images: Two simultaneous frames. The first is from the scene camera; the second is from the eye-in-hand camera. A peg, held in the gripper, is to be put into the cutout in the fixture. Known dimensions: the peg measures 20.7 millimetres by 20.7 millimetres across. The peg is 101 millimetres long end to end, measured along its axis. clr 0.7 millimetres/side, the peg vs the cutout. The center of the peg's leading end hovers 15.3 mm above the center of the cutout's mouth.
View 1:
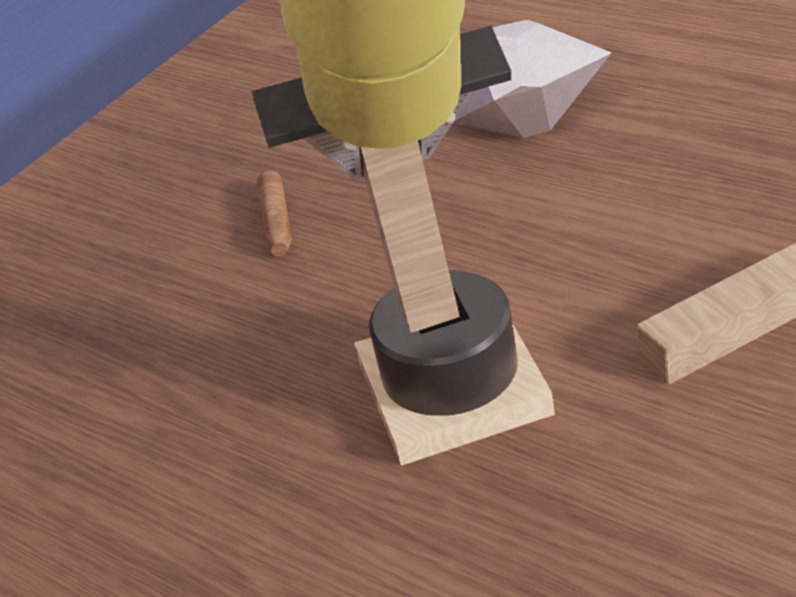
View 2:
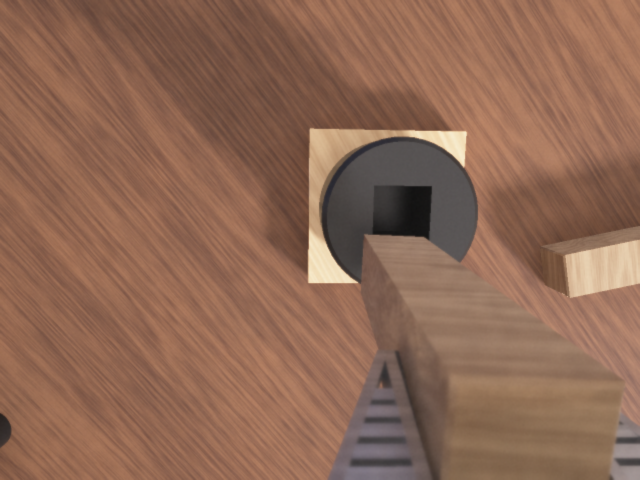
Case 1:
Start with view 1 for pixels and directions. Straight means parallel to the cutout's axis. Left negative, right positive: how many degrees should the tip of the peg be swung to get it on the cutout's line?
-2°
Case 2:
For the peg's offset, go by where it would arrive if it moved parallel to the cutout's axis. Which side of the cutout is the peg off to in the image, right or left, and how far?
Left, 3.7 mm
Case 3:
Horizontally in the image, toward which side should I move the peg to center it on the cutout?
The right.
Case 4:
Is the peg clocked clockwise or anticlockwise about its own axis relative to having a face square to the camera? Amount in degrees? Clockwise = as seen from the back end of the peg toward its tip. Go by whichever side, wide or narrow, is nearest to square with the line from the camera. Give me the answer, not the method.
Anticlockwise, 6 degrees
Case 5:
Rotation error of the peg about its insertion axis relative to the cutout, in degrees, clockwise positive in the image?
+2
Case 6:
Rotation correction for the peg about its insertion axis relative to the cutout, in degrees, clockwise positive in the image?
-2
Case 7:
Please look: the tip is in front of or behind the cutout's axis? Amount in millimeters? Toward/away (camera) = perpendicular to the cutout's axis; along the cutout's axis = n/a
In front, 16.6 mm
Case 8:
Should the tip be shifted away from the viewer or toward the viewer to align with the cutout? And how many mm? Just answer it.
Away, 16.6 mm
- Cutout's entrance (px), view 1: [437, 311]
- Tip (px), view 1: [428, 310]
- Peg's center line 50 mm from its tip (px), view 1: [404, 215]
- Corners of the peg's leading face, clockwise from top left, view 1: [400, 303], [444, 289], [457, 317], [412, 332]
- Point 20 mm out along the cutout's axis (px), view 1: [430, 275]
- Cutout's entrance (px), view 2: [401, 214]
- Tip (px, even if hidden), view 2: [391, 264]
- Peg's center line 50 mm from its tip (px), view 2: [426, 314]
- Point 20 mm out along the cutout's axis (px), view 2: [415, 222]
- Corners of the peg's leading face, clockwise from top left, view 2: [365, 236], [421, 238], [416, 292], [362, 290]
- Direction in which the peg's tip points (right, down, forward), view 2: [-0.01, -0.16, 0.99]
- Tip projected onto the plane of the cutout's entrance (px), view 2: [383, 255]
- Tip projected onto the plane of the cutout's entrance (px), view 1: [434, 338]
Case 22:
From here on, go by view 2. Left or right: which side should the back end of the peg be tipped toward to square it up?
Right
